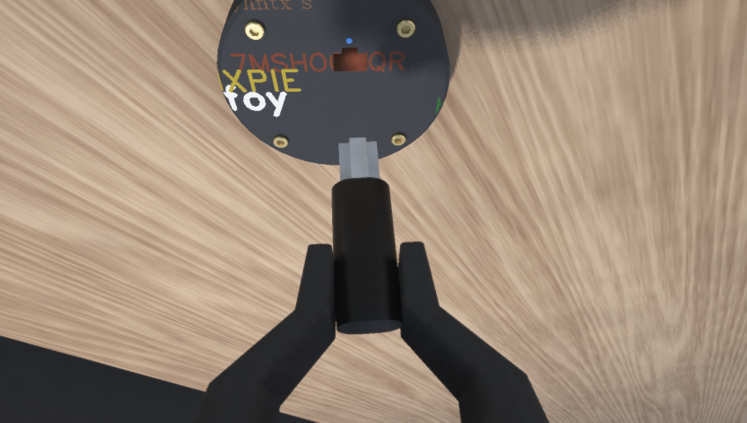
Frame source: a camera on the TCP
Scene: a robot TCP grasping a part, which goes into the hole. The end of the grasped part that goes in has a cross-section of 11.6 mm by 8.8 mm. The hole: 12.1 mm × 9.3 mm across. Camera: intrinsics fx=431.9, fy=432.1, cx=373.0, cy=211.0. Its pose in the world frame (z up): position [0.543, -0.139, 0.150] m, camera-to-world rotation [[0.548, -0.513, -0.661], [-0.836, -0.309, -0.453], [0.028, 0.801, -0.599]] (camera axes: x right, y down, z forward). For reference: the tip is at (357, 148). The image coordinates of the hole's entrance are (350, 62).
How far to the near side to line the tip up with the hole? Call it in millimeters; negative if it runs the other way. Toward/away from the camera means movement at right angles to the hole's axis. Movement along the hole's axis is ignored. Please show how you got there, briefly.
Tip at (357, 148), hole at (350, 62)
Gap along the axis ≈ 36.7 mm
Pushed straight in, it lands at (357, 76)
Its miss has a component of 13.7 px to the far side
Scale that way ≈ 2.41 px/mm
Offset = 13.7 / 2.41 = 5.7 mm
So: 5.7
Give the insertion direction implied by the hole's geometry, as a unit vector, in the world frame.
[0.00, 0.00, -1.00]
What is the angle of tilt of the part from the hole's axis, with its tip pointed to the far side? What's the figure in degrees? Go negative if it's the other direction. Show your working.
If it were straight, the part would be seen about 45° from end-on
It's seen about 51° from end-on
Its rear end leans 51 - 45 = 6° to the far side, so its tip points to the near side
So: -6
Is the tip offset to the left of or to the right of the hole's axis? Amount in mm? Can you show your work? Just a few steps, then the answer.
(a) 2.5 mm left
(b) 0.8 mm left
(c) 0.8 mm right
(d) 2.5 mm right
Tip at (357, 148), hole at (350, 62)
Gap along the axis ≈ 36.7 mm
Pushed straight in, it lands at (357, 76)
Its miss has a component of 6.9 px right
Scale that way ≈ 2.8 px/mm
Offset = 6.9 / 2.8 = 2.5 mm
So: d
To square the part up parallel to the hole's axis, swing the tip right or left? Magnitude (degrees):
right, 3 degrees
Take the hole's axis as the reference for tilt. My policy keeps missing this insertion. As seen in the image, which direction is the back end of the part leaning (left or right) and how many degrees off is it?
Right, 3 degrees
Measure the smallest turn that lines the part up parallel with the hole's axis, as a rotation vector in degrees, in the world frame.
[-6, 4, 0]
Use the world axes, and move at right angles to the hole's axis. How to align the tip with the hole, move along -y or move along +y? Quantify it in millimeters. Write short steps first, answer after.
Move right ≈ -2.5 mm, along [0.52, -0.86, 0.00]
Move to the far side ≈ -5.7 mm, along [-0.86, -0.52, 0.00]
y: -2.5 × -0.86 + -5.7 × -0.52 = 5.1 mm
So: +y, 5.1 mm
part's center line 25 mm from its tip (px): (362, 218)
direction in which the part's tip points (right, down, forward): [-0.07, -0.86, 0.50]
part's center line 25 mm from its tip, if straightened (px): (358, 213)
